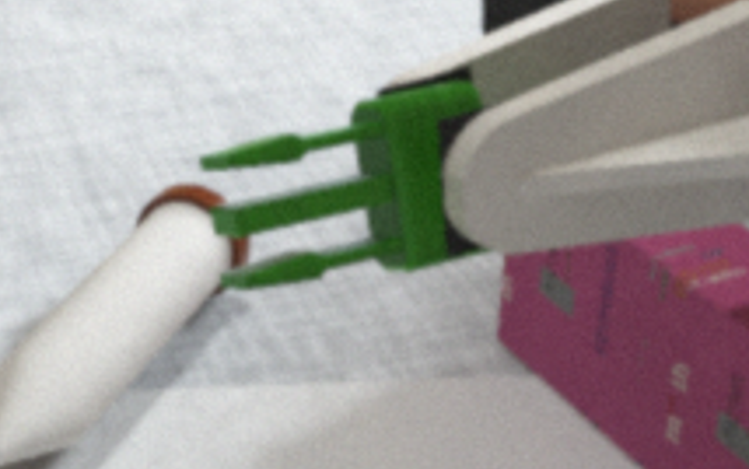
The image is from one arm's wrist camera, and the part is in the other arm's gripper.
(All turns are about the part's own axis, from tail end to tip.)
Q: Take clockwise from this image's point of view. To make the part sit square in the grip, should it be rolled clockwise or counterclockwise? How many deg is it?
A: Clockwise, 17°
